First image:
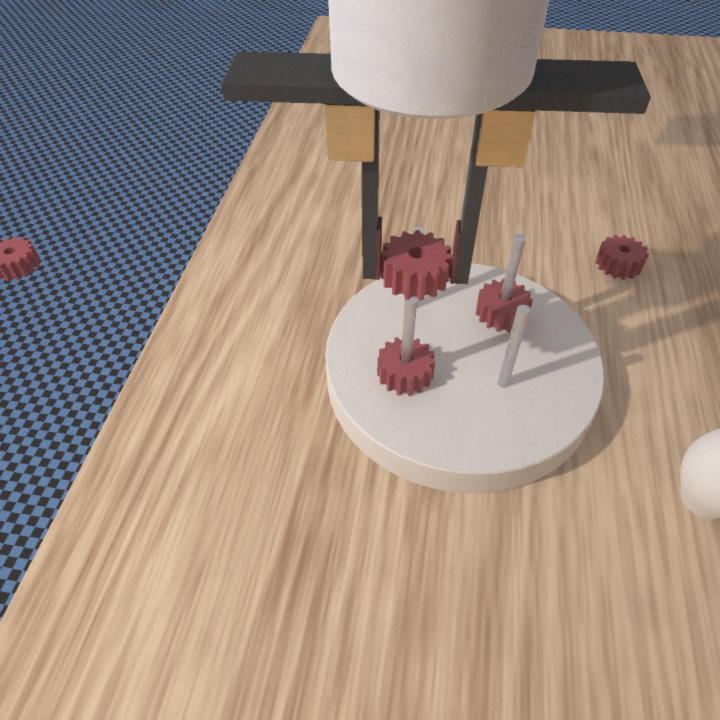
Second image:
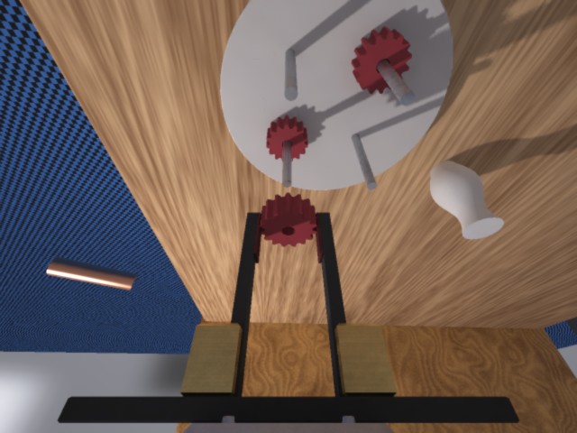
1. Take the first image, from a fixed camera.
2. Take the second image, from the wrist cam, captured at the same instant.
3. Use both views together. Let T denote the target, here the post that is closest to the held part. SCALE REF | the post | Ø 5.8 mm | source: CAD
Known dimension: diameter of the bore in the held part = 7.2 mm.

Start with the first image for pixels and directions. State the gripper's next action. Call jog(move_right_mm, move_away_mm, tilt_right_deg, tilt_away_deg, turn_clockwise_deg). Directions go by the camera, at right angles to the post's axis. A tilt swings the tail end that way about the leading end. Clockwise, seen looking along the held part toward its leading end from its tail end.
jog(-0.9, 4.5, 0, 0, 0)
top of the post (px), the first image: (410, 299)
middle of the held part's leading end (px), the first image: (414, 276)
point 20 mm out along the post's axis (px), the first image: (413, 266)
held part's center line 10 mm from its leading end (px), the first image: (416, 258)
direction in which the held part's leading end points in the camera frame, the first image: [0.01, 0.64, 0.77]
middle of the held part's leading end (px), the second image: (288, 212)
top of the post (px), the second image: (286, 183)
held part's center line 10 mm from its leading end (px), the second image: (288, 226)
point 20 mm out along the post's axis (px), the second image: (286, 208)
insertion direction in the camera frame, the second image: [0.00, -0.76, 0.65]
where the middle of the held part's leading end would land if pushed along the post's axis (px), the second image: (288, 189)
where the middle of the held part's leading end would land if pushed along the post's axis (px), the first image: (412, 306)
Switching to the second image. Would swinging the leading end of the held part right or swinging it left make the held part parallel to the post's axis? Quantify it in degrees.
0 degrees
